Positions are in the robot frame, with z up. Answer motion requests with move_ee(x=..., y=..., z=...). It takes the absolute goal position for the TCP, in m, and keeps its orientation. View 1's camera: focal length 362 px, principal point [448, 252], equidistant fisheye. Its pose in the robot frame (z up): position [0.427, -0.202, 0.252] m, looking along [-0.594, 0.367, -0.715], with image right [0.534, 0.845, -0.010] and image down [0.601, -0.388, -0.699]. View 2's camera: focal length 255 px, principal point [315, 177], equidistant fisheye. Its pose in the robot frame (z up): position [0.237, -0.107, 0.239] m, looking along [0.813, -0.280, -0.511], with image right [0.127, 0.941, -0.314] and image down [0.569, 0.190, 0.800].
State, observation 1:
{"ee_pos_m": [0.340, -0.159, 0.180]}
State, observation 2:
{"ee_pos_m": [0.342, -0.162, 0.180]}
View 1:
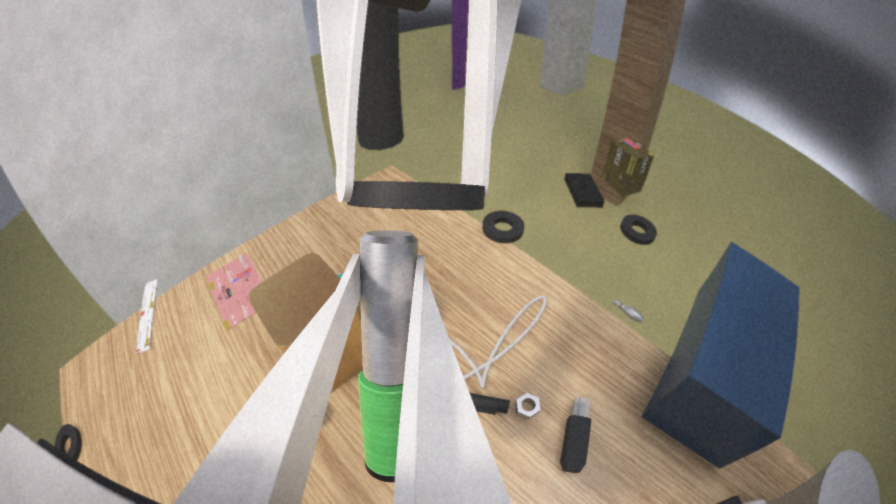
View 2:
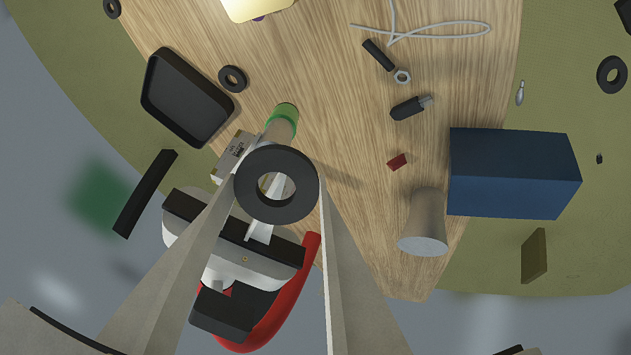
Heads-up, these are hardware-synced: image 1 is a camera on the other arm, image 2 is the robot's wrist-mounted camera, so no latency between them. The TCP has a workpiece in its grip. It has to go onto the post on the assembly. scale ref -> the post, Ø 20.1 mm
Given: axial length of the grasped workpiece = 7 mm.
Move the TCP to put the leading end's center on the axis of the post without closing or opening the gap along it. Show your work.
Now at [0.342, -0.162, 0.180]
Move by [-0.009, -0.005, -0.003]
x: 0.342 - 0.009 = 0.333
y: -0.162 - 0.005 = -0.167
z: 0.180 - 0.003 = 0.177
Final answer: move_ee(x=0.333, y=-0.167, z=0.177)
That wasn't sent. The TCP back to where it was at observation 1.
move_ee(x=0.340, y=-0.159, z=0.180)
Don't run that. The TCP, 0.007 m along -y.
move_ee(x=0.342, y=-0.169, z=0.180)
